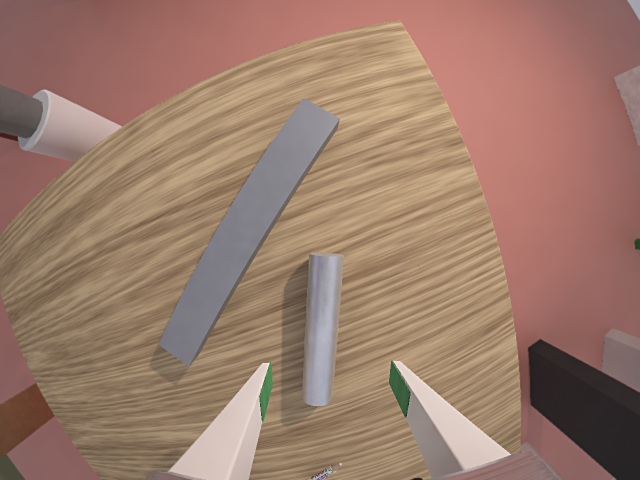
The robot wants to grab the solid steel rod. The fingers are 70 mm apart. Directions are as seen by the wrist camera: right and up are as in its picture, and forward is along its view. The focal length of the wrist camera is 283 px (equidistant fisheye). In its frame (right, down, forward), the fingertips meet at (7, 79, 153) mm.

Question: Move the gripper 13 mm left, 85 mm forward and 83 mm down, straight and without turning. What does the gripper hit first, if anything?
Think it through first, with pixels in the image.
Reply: Path of the gripper's tip: (331, 374) to (313, 409)
Height above the table: 107 mm to 27 mm
Nothing is in the way.
Answer: Nothing

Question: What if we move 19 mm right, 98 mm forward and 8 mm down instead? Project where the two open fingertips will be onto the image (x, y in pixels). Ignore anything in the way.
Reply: (310, 334) and (385, 332)

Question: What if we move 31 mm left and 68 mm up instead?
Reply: (215, 258) and (339, 259)
